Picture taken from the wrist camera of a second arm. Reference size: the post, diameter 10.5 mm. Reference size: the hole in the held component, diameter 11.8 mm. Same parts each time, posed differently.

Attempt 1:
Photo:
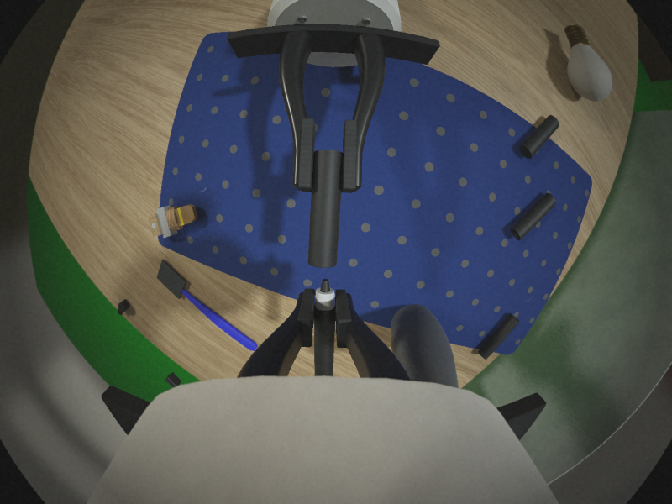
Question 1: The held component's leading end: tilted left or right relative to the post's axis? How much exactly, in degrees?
2 degrees left

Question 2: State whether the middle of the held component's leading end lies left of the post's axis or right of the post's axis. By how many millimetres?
1.7 mm left

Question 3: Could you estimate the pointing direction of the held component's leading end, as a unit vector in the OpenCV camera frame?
[-0.06, 0.98, 0.20]

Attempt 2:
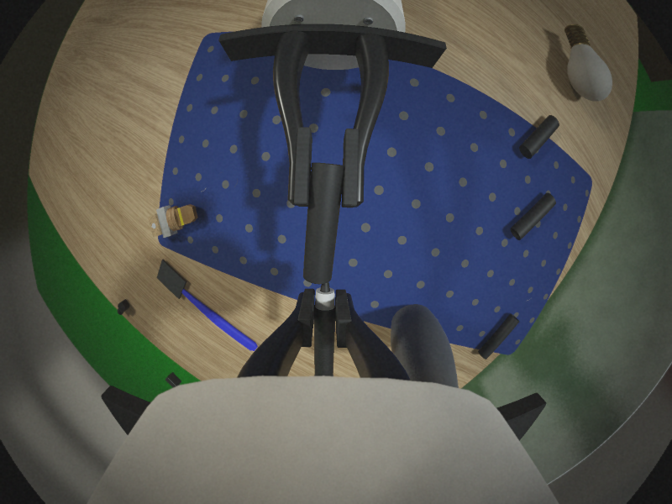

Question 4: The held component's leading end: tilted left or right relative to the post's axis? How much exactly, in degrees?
4 degrees left

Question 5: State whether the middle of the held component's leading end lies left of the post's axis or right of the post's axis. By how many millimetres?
4.1 mm left

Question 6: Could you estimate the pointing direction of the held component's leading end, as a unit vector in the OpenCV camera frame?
[-0.11, 0.92, 0.38]

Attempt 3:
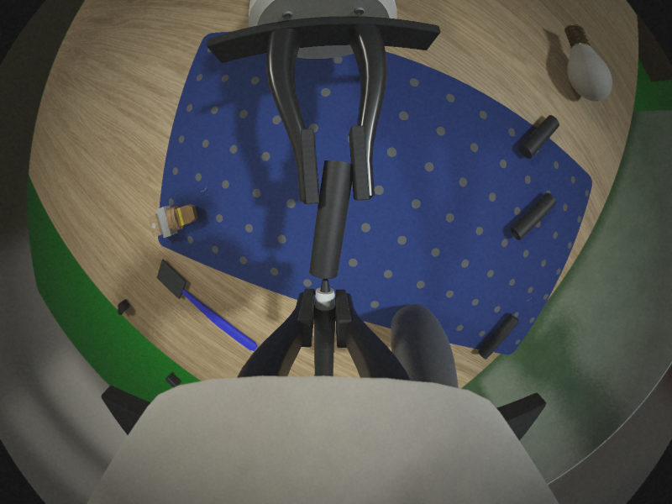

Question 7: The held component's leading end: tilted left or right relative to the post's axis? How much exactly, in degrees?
6 degrees left

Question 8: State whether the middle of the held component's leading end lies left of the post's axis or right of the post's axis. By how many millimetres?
1.1 mm left

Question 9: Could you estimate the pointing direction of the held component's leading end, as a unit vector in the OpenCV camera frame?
[-0.15, 0.96, 0.24]

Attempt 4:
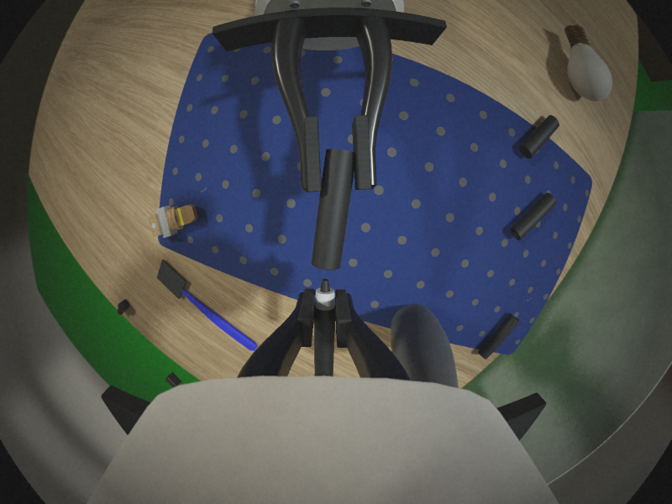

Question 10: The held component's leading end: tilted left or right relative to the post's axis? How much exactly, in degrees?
6 degrees left

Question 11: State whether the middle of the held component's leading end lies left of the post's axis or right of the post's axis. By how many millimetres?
0.0 mm

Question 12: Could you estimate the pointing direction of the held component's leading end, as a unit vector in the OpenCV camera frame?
[-0.14, 0.96, 0.23]

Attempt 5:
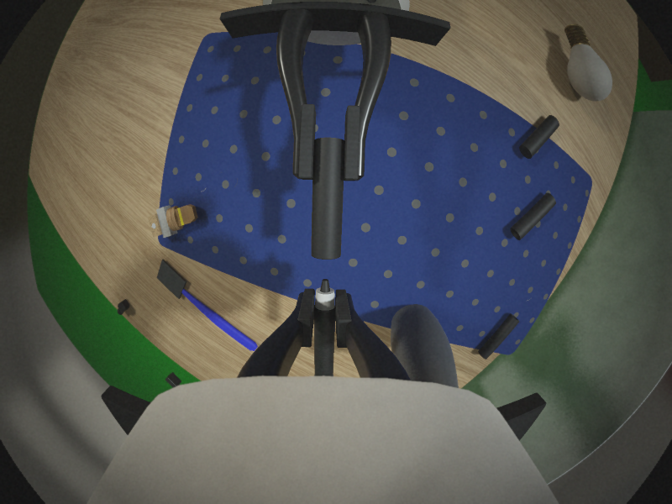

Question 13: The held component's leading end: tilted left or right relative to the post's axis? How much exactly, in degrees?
0 degrees

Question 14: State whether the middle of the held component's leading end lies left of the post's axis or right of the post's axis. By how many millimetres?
0.0 mm

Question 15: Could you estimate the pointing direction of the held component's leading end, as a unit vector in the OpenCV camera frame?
[-0.03, 0.97, 0.24]

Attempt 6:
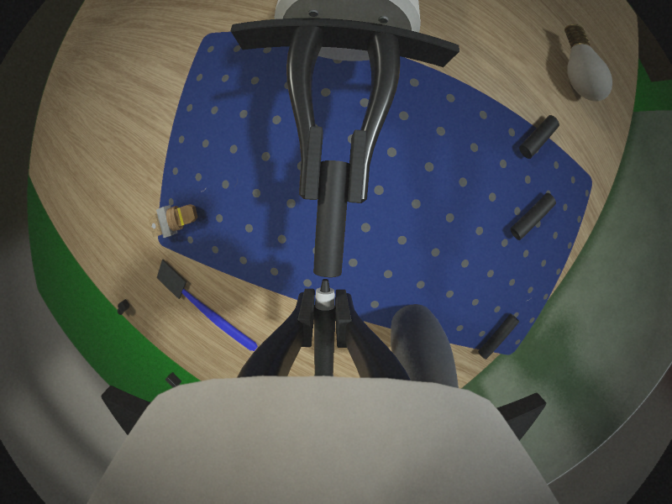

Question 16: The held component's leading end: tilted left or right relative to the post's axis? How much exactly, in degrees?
2 degrees left

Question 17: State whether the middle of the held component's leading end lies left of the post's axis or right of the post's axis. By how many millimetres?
1.0 mm right

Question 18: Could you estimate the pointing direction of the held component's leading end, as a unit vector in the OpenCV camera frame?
[-0.07, 0.98, 0.20]

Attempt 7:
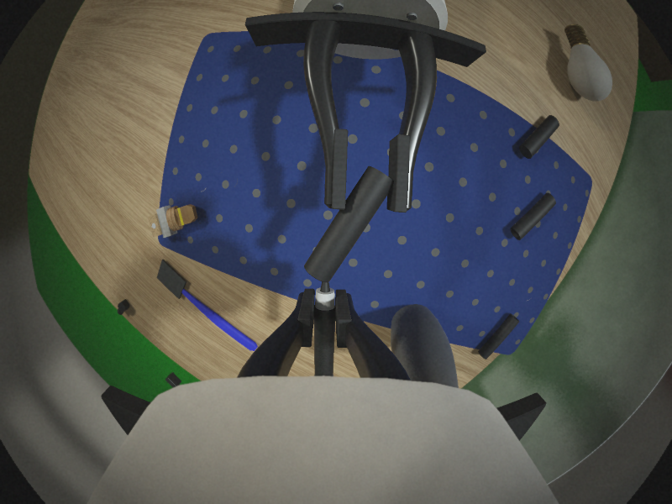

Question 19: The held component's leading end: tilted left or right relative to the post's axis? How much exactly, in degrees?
31 degrees left

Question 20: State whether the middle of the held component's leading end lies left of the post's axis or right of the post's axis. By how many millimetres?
4.3 mm left

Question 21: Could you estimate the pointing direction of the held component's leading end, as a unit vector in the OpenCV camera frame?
[-0.54, 0.82, 0.21]

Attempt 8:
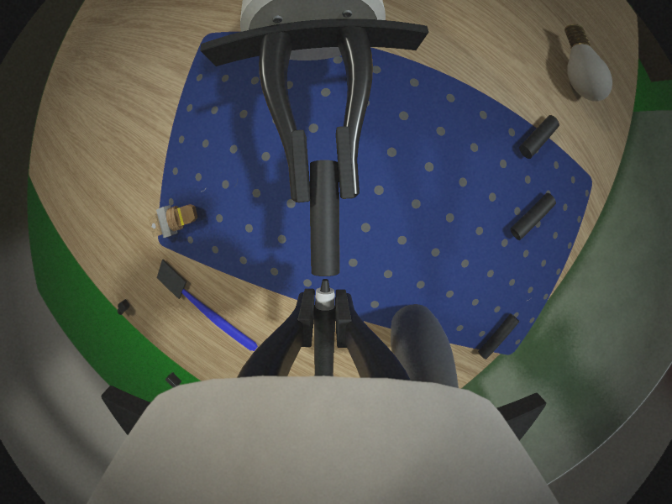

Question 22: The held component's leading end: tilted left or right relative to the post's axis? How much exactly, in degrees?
2 degrees right

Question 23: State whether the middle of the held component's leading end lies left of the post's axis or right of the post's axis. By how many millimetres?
0.1 mm left

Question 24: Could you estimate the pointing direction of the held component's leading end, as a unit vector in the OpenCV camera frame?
[0.01, 0.99, 0.13]
